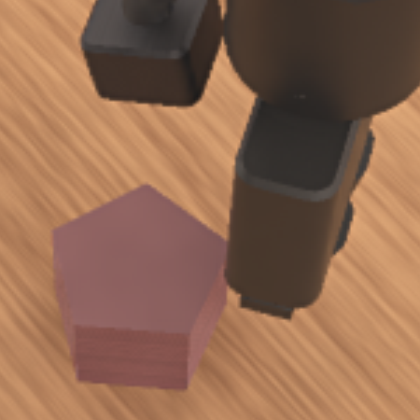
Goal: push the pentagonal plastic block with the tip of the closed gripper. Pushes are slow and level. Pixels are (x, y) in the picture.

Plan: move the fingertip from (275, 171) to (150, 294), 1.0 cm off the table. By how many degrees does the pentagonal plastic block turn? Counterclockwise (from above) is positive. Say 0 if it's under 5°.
0
